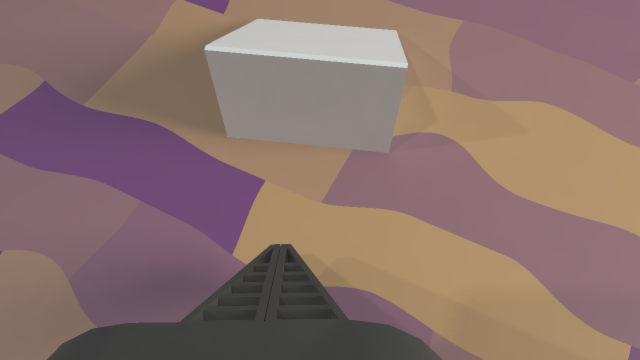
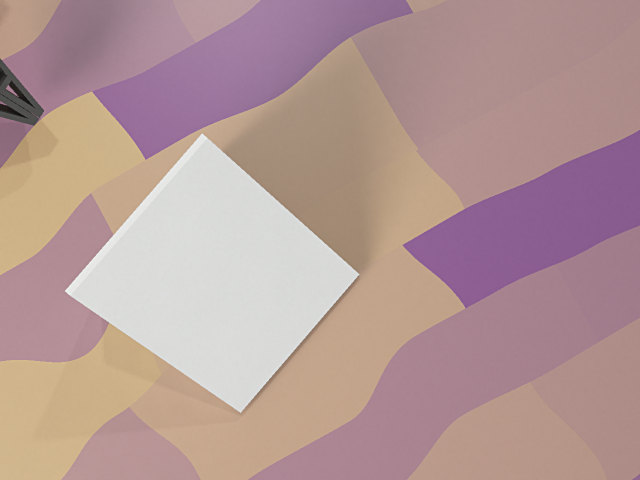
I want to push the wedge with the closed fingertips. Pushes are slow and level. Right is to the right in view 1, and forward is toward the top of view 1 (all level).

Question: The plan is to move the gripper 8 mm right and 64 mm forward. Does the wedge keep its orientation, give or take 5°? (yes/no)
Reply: yes

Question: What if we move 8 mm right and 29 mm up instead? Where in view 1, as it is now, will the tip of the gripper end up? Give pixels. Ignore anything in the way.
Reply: (305, 223)

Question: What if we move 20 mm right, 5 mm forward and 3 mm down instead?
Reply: (348, 257)

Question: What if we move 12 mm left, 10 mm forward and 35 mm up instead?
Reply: (225, 176)
